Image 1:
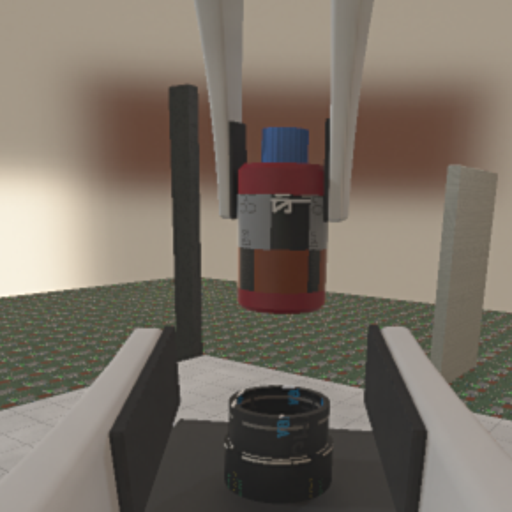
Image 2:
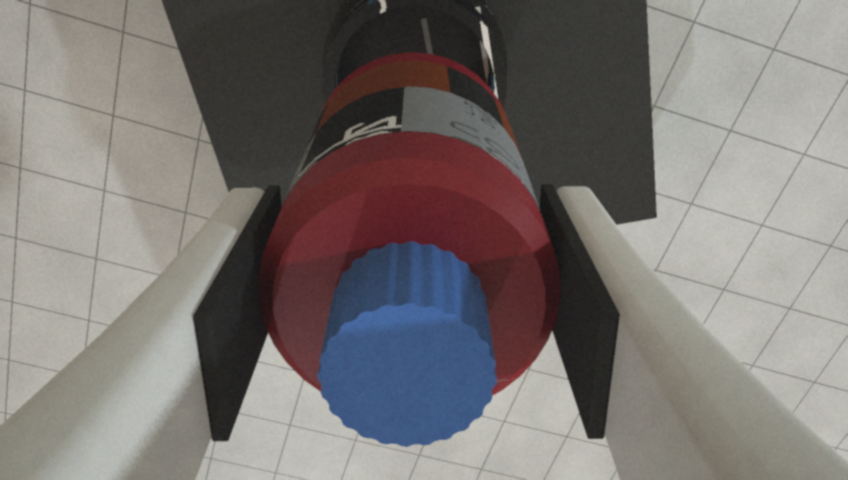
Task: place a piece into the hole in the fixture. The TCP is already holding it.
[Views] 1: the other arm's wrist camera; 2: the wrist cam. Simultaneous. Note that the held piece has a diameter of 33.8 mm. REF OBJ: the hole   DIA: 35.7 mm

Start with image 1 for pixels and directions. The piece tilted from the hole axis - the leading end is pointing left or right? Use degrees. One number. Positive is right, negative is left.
0

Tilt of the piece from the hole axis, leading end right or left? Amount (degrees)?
0 degrees

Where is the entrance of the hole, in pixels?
[279, 400]

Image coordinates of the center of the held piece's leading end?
[281, 307]

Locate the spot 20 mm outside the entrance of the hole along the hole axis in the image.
[280, 352]

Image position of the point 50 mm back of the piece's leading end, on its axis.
[284, 171]

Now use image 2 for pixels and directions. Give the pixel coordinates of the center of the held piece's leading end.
[413, 147]

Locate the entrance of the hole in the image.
[414, 89]

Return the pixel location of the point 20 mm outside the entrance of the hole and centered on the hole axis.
[414, 116]

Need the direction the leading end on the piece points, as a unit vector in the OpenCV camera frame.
[0.00, -0.46, 0.89]

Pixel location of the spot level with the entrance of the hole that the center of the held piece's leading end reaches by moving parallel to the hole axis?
[414, 89]

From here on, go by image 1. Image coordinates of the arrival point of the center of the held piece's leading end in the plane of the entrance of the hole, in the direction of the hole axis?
[279, 400]
